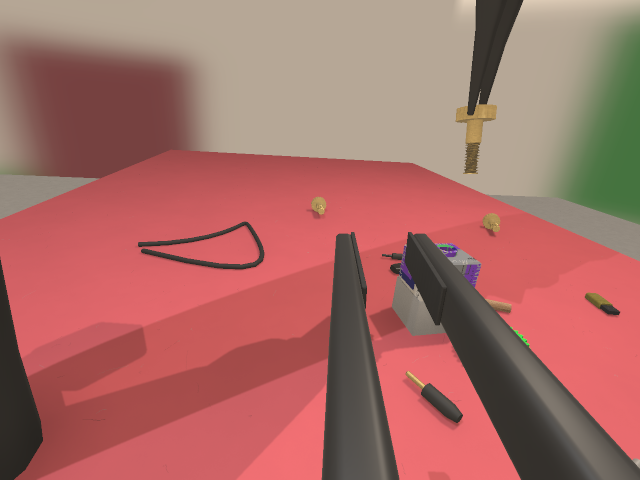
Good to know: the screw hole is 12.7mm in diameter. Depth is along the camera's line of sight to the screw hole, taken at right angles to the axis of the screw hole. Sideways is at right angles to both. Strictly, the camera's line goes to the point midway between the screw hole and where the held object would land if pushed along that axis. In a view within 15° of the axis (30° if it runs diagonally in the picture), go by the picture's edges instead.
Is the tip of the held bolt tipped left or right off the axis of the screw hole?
right

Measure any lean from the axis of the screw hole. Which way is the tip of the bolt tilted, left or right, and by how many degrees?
Right, 8 degrees

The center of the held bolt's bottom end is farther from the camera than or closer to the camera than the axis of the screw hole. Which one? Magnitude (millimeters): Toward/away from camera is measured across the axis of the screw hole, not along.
Unclear from this view: somewhere between 5 mm closer and 7 mm farther. A closer look or another angle would help.

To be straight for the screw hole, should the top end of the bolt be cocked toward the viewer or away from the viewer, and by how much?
Toward the viewer, 6°

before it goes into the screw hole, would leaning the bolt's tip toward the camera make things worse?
yes
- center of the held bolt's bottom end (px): [470, 173]
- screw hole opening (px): [447, 248]
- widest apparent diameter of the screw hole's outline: 15 px
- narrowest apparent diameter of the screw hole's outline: 5 px
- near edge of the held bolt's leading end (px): [470, 174]
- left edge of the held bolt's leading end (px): [462, 173]
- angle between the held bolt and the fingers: 9°
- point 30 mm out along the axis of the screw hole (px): [454, 216]
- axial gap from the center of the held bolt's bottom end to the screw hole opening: 67 mm
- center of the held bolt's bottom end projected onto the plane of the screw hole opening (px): [452, 248]
